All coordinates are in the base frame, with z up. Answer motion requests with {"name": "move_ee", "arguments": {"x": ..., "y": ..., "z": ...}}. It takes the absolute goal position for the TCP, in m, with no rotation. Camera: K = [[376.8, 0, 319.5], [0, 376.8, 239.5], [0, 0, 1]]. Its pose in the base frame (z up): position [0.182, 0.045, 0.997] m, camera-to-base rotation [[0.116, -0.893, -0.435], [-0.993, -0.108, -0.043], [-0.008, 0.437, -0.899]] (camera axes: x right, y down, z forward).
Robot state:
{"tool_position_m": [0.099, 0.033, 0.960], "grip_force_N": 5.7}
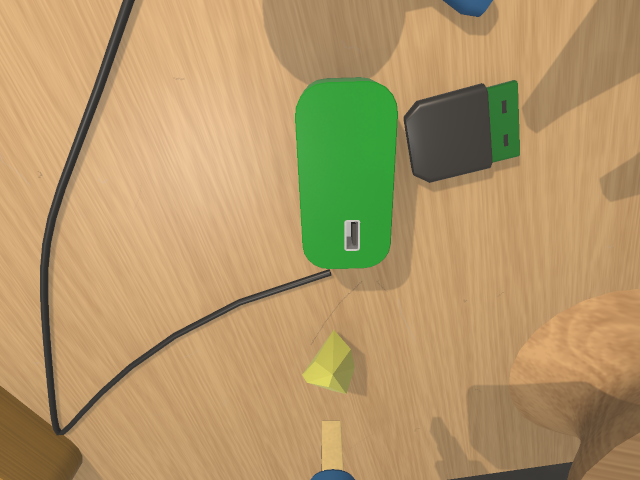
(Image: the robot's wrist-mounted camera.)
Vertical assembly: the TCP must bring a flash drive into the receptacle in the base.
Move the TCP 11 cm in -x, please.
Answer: {"name": "move_ee", "arguments": {"x": -0.011, "y": 0.033, "z": 0.960}}
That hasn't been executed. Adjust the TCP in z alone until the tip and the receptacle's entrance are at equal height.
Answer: {"name": "move_ee", "arguments": {"x": 0.099, "y": 0.033, "z": 0.883}}
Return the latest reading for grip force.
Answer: 5.7 N
